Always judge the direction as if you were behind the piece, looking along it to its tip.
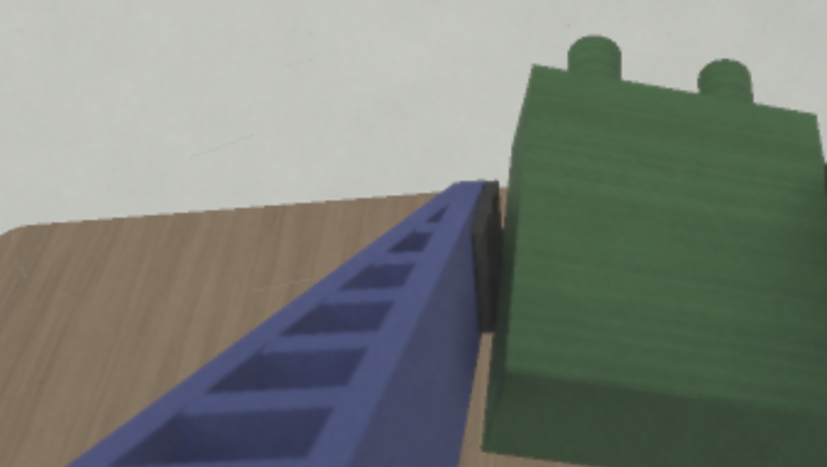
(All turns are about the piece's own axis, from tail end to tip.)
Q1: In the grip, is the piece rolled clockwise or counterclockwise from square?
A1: Clockwise
